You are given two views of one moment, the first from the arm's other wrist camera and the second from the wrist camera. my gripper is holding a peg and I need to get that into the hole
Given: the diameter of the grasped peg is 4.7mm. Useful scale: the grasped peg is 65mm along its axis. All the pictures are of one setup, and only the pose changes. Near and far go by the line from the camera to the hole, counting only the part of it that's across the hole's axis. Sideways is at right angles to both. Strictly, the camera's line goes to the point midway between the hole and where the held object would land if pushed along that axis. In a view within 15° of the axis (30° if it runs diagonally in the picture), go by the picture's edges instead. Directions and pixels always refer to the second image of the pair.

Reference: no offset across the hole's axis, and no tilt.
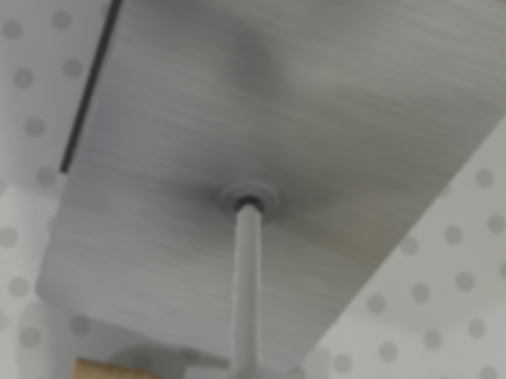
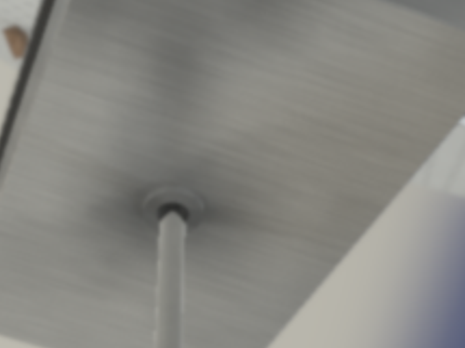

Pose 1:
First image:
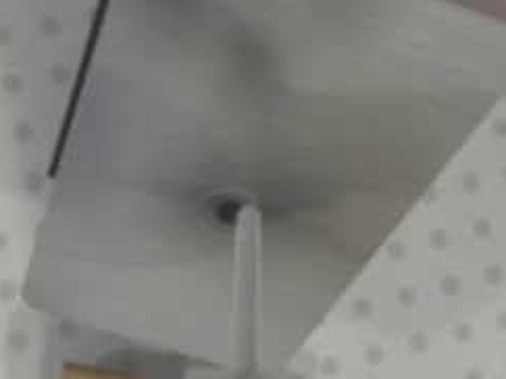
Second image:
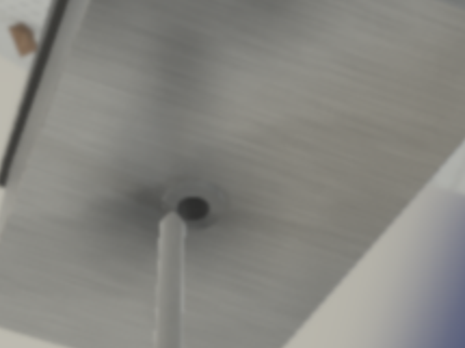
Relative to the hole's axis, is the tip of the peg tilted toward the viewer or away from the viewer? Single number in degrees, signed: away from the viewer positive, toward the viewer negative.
0
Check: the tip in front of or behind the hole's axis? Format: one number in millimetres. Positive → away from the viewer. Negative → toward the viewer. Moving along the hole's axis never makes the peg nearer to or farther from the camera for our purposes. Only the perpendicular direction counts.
1.7

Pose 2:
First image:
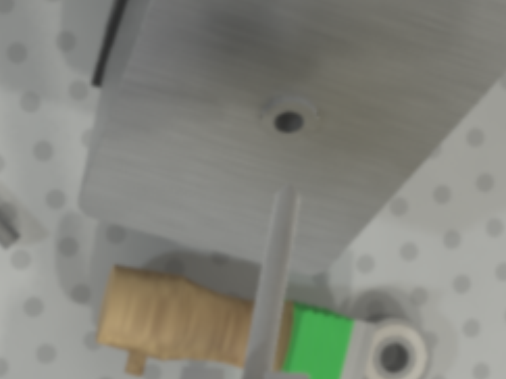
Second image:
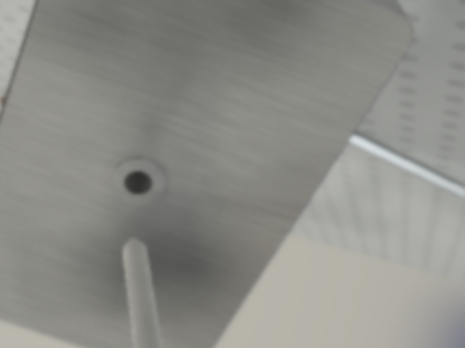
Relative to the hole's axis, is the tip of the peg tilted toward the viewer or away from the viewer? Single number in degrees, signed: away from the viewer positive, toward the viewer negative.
1
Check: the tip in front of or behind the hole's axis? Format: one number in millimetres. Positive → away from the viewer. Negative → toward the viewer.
1.8

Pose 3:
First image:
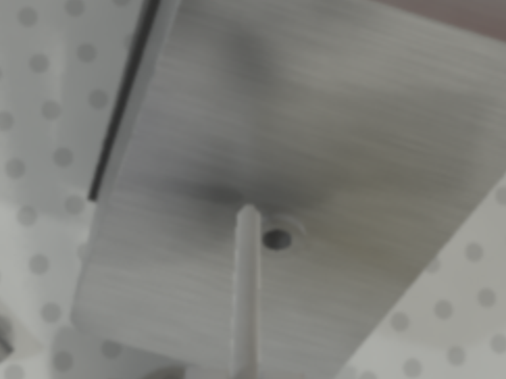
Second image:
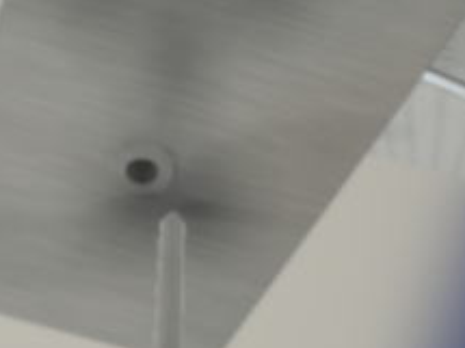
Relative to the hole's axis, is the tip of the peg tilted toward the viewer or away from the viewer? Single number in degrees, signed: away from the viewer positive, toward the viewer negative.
0
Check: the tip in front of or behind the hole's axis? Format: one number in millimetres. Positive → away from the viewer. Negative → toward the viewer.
9.9

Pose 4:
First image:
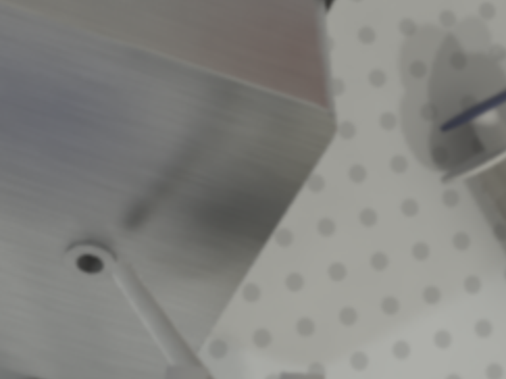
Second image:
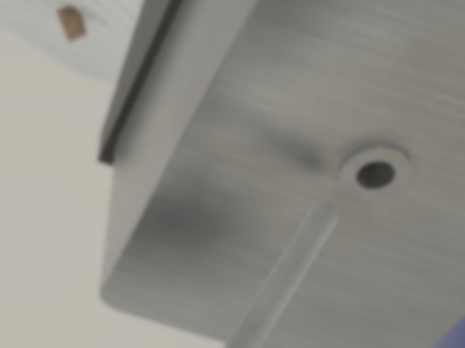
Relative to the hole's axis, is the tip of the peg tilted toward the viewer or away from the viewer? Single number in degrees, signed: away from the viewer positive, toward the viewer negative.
-4
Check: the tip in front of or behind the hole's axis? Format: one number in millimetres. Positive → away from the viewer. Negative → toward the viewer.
1.4
